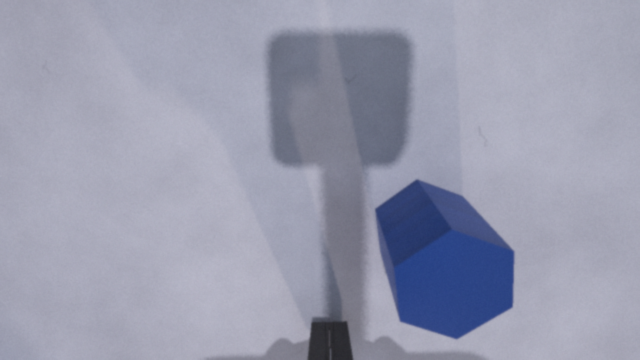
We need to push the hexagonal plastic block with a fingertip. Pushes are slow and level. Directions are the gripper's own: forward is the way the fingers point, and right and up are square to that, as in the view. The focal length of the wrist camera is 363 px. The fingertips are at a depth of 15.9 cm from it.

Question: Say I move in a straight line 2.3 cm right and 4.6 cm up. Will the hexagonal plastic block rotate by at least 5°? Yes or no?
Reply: Yes

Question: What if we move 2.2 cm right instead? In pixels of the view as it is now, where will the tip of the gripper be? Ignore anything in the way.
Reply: [380, 335]
